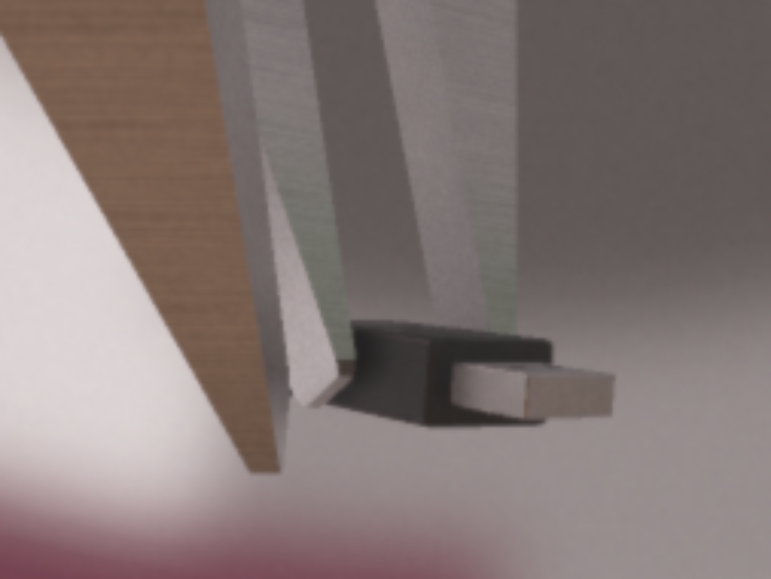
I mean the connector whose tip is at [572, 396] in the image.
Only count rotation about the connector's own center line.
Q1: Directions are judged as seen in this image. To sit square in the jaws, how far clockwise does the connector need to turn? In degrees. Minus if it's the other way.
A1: +3
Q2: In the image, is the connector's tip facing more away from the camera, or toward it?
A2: Toward
